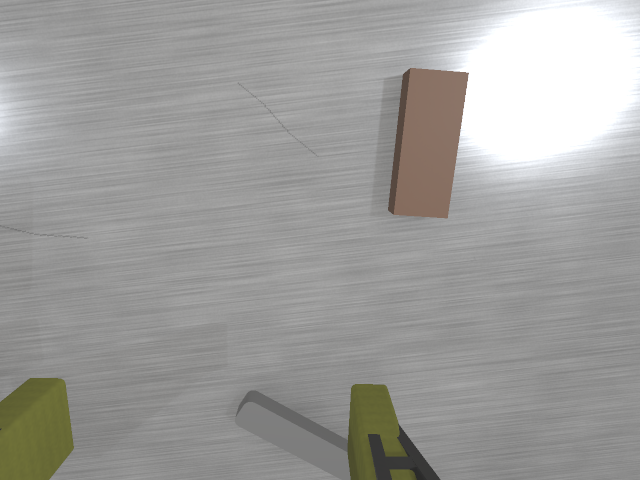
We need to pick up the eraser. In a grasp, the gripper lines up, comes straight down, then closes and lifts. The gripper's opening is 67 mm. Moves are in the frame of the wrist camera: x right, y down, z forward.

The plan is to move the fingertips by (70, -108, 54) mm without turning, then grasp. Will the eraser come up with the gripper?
Yes.

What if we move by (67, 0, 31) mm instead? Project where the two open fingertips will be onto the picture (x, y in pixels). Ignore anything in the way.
(342, 370) and (547, 375)

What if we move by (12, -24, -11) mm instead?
(93, 322) and (407, 330)

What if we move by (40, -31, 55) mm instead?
(269, 268) and (442, 272)
